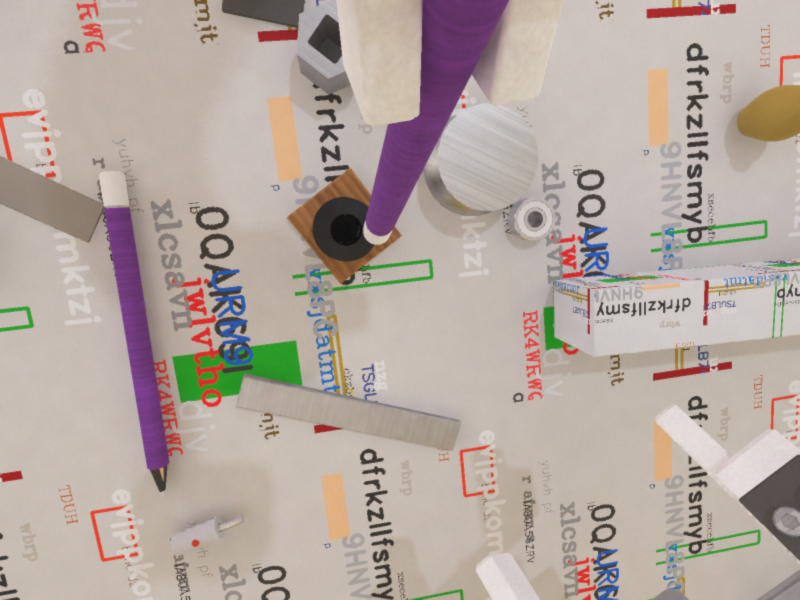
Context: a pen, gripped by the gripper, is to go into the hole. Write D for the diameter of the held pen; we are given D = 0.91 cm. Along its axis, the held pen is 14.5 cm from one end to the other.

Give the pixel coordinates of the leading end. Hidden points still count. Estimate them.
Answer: (376, 231)

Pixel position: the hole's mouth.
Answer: (346, 229)

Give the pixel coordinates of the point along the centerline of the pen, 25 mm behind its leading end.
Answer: (383, 212)

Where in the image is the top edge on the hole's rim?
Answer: (346, 213)

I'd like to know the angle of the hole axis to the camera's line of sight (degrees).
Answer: 2

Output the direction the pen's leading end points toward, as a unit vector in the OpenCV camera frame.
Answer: [-0.13, 0.08, 0.99]

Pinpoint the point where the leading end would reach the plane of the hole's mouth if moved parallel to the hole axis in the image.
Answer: (374, 231)

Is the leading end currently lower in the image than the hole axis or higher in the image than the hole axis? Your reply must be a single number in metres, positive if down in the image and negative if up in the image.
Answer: 0.0006

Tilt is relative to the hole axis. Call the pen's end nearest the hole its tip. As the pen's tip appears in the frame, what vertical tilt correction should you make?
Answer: Tip tilted up

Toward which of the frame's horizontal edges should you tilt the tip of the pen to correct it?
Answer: Toward the top edge

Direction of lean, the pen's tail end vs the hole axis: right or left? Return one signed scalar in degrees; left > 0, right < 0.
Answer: 0

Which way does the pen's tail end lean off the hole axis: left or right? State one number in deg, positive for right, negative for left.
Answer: 0
